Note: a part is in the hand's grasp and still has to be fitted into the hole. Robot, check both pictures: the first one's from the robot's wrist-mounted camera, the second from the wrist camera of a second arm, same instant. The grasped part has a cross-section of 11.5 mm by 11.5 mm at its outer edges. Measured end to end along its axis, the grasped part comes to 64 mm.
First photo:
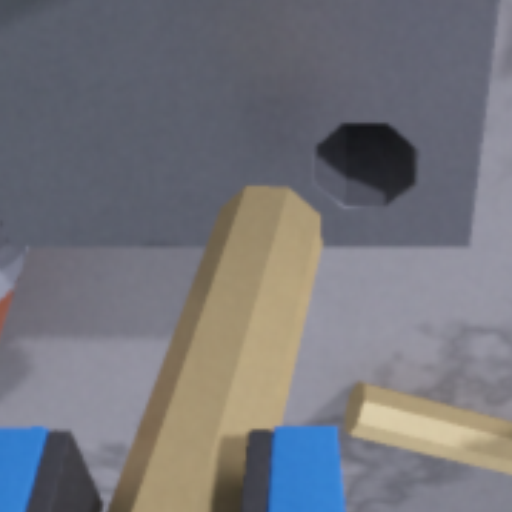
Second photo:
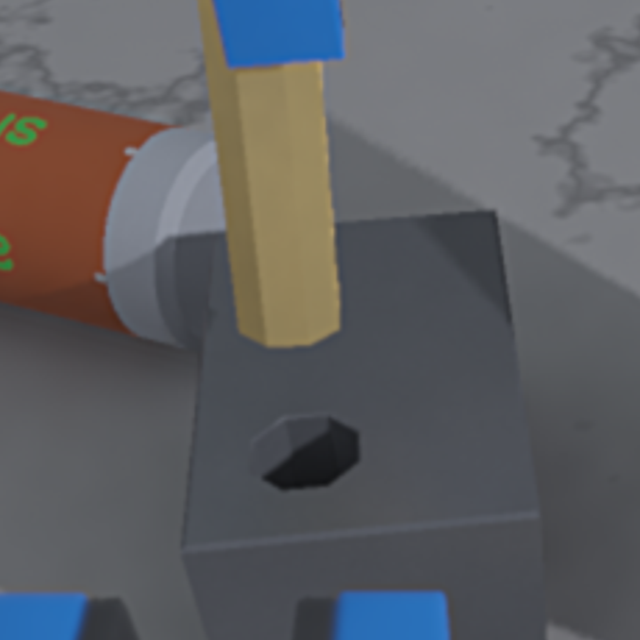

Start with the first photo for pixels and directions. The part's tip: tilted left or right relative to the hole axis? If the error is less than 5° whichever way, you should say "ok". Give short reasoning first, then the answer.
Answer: Tip at (271, 228)
30 mm back along its center line: (213, 423)
If it were straight, that would be at (251, 438)
The difference has a component of 37.2 px left
At about 10.75 px/mm, that's 37.2 / 10.75 = 3.5 mm
Its rear end leans asin(3.5 / 30) = 7° that way, so its tip points right
So: right
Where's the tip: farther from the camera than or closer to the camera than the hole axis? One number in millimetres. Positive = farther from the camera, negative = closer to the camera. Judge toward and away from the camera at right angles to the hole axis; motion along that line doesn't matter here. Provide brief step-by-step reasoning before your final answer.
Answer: The first photo: tip at (271, 228), hole at (365, 167)
The second photo: tip at (289, 320), hole at (305, 450)
Let g be the gap along the axis, d the offset away from the first photo's camera, and s the offset to the right in the first photo
s ≈ -10.9 mm
In the first photo it looks 6.9 mm out along the axis: 0.6 g + 0.8 d + 0.06 s = 6.9
In the second photo it looks 1.3 mm across the axis (right is positive): -0.97 d - 0.22 s = 1.3
Solving: g = 11.1 mm, d = 1.1 mm
So: +1.1
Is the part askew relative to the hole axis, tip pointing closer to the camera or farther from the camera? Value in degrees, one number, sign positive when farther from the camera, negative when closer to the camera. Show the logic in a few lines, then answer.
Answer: Tip at (271, 228)
30 mm back along its center line: (213, 423)
If it were straight, that would be at (251, 438)
The difference has a component of 11.4 px closer to the camera
At about 6.25 px/mm, that's 11.4 / 6.25 = 1.8 mm
Its rear end leans asin(1.8 / 30) = 3° that way, so its tip points farther from the camera
So: +3
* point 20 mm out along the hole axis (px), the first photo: (365, 280)
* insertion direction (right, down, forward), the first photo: [-0.02, -0.77, 0.64]
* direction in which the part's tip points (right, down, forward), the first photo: [0.09, -0.72, 0.69]
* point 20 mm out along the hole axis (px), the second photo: (277, 315)
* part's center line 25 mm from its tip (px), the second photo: (269, 119)
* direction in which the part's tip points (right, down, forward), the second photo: [-0.04, 0.78, 0.62]
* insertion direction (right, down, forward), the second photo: [0.02, 0.70, 0.71]
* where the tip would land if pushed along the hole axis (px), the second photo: (304, 391)
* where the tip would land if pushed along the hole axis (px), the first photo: (277, 169)
